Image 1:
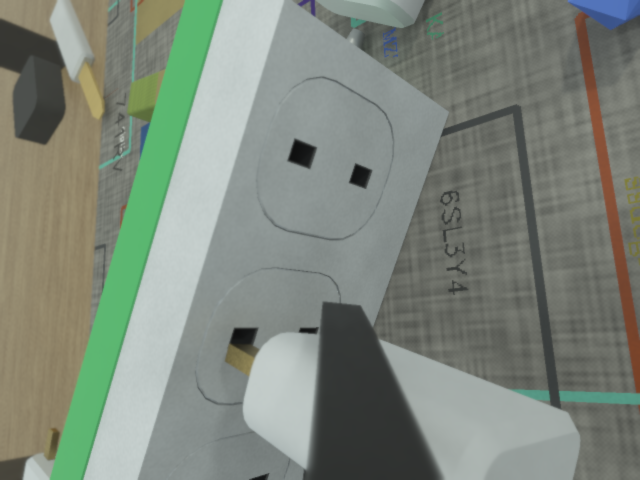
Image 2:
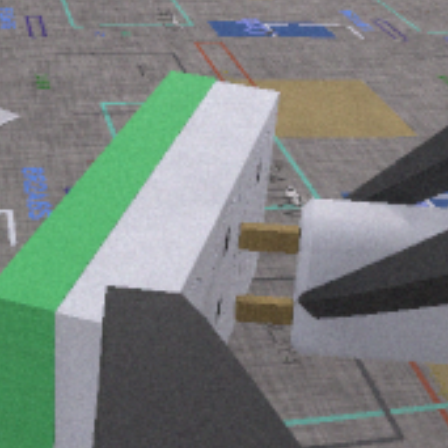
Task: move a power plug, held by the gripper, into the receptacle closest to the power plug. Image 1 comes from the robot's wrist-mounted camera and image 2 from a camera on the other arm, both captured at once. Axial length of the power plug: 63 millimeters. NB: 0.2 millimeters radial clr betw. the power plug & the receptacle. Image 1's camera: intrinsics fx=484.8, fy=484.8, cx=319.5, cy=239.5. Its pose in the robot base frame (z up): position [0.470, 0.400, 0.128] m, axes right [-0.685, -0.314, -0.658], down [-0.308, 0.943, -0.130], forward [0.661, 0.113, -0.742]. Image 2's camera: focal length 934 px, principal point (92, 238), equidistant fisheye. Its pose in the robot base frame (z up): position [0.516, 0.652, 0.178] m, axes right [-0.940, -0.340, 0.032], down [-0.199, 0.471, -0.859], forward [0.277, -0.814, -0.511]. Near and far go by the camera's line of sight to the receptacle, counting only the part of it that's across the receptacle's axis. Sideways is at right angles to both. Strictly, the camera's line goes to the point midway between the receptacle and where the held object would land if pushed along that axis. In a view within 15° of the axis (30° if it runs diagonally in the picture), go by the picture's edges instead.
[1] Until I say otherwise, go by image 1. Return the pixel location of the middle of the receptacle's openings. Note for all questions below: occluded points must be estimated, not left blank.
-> (277, 337)
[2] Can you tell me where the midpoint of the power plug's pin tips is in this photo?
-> (274, 353)
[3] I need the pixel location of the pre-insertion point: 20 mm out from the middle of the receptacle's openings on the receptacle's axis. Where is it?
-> (332, 376)
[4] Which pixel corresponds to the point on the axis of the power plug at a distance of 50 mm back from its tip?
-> (456, 448)
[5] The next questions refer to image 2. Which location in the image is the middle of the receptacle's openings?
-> (222, 276)
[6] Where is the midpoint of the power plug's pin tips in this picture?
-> (237, 272)
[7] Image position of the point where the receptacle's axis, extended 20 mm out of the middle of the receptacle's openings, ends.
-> (294, 292)
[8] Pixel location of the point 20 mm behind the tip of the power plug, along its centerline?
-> (311, 277)
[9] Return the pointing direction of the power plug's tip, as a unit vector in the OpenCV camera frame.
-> [-0.98, -0.07, 0.18]
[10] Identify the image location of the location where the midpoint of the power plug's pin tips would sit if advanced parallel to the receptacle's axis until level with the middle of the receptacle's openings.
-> (222, 269)
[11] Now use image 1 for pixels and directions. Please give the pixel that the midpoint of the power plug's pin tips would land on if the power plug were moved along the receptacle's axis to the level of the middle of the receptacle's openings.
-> (263, 345)
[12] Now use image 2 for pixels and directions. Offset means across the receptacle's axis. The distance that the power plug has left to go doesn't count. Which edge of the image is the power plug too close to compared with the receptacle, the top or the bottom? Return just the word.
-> top
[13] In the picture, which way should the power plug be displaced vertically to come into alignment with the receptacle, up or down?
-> Down
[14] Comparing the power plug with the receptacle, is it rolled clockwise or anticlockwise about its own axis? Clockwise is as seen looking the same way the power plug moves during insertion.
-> clockwise
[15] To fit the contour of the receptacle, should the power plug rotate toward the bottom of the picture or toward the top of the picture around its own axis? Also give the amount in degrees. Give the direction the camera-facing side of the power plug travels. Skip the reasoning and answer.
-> down, 2.5°
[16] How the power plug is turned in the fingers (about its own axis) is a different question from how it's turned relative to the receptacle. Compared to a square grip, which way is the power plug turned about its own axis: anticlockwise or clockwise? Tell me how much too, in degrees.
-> clockwise, 19.8°
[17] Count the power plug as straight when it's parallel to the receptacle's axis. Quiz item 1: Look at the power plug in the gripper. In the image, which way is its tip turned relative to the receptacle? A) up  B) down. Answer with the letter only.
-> B
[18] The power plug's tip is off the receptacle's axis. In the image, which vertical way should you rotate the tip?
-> Up
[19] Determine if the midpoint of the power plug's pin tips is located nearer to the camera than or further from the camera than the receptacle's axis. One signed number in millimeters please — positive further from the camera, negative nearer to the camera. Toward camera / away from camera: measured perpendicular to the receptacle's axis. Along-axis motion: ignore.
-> -3.9
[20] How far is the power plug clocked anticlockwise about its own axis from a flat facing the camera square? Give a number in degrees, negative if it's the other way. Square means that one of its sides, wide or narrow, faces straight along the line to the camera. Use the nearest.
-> +29.2
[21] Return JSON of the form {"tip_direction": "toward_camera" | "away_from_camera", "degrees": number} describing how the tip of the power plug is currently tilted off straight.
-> {"tip_direction": "toward_camera", "degrees": 5.4}
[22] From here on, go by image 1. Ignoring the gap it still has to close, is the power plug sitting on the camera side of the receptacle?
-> Yes
